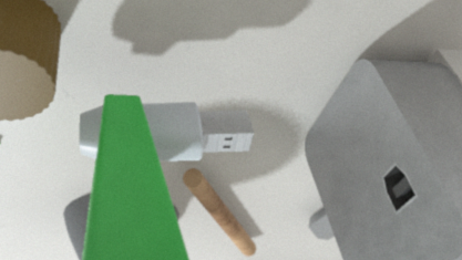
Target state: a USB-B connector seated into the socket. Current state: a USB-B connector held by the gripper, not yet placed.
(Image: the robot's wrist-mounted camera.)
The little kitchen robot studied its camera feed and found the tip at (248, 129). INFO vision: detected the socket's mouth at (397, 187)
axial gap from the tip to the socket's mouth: 32.3 mm

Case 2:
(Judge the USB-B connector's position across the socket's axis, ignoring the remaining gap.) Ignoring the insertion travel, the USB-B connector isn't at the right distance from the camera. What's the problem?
It's too far from the camera.

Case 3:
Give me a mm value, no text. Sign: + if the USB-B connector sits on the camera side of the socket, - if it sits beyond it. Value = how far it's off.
-3.9
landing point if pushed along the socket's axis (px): (379, 135)

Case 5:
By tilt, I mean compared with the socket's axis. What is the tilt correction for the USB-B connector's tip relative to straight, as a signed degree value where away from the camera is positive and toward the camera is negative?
+7°

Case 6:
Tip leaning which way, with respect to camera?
Toward the camera.
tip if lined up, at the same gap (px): (257, 180)

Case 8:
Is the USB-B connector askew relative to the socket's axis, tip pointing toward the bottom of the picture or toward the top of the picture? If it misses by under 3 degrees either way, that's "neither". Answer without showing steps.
up

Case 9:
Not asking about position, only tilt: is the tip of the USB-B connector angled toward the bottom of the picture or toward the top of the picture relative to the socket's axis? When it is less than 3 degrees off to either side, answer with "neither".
up
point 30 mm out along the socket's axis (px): (267, 180)
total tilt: 8 degrees
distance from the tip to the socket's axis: 12.2 mm
